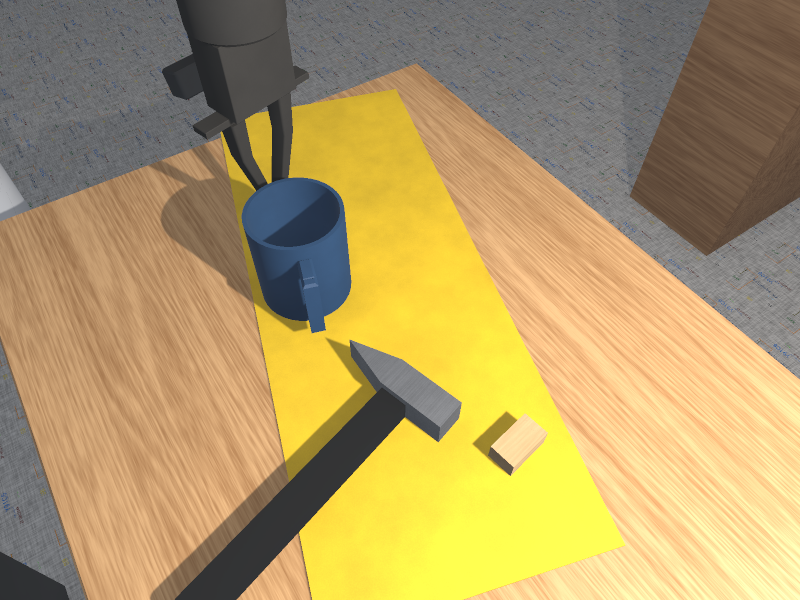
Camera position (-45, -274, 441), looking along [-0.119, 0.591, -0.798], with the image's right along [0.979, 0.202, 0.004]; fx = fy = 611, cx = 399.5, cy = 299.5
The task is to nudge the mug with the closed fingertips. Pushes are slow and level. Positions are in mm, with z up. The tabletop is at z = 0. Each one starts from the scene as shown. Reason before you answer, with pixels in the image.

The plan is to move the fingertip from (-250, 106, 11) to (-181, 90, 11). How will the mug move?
Center of mass: (302, 261)
Path: (270, 227) to (334, 249)
Looking along the push, its line passes 45 mm left of the center of mass.
Pushing on the left turns it clockwise.
Answer: It slides, and turns clockwise by about 30° (seen from above).

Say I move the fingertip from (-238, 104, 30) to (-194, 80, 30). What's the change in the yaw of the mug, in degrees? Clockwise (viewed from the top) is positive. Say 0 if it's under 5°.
Center of mass: (302, 261)
Path: (278, 216) to (316, 242)
Looking along the push, its line passes 29 mm left of the center of mass.
Pushing on the left turns it clockwise.
Answer: 12

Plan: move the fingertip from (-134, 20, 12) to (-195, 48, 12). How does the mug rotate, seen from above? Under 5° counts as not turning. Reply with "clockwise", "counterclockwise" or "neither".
Center of mass: (302, 261)
Path: (366, 317) to (307, 281)
Looking along the push, its line passes 1 mm right of the center of mass.
That leaves almost no lever to turn it.
Answer: neither

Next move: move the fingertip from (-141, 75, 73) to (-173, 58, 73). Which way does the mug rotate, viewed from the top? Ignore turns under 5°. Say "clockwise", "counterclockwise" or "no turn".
Center of mass: (302, 261)
Path: (370, 221) to (327, 229)
Looking along the push, its line passes 1 mm left of the center of mass.
That leaves almost no lever to turn it.
Answer: no turn

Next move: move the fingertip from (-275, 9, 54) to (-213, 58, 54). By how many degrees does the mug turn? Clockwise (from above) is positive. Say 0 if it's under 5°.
Center of mass: (302, 261)
Path: (193, 269) to (285, 238)
Looking along the push, its line passes 18 mm left of the center of mass.
Pushing on the left turns it clockwise.
Answer: 31
